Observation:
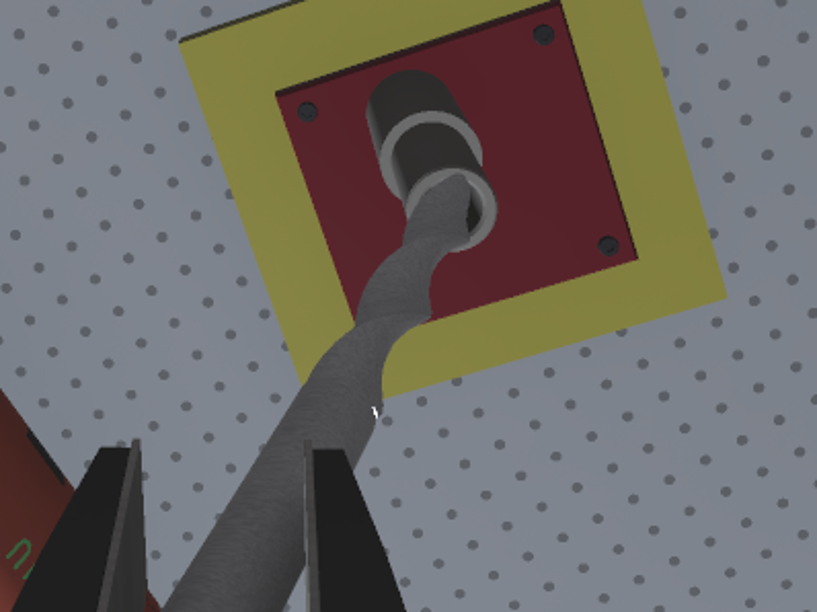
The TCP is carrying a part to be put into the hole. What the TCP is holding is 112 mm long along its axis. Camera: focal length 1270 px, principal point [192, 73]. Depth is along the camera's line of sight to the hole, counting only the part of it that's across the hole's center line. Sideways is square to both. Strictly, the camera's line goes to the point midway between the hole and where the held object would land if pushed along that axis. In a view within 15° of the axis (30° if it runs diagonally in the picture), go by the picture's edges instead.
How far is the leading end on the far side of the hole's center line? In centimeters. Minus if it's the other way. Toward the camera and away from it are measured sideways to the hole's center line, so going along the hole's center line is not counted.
-0.2
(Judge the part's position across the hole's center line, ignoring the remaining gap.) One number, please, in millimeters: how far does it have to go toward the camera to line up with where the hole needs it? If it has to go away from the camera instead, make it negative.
-2 mm
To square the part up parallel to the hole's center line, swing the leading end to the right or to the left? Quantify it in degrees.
21.2 deg left
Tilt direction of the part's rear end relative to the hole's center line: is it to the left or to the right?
left
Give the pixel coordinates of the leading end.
[455, 200]
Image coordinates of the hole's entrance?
[452, 209]
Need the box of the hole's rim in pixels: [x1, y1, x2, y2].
[421, 180, 483, 238]
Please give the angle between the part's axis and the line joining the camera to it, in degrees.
27.0
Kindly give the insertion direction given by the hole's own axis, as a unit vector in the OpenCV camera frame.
[0.07, -0.21, 0.98]
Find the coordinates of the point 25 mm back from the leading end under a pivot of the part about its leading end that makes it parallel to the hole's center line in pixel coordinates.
[480, 254]
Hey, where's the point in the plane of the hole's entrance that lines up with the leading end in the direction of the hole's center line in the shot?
[453, 195]
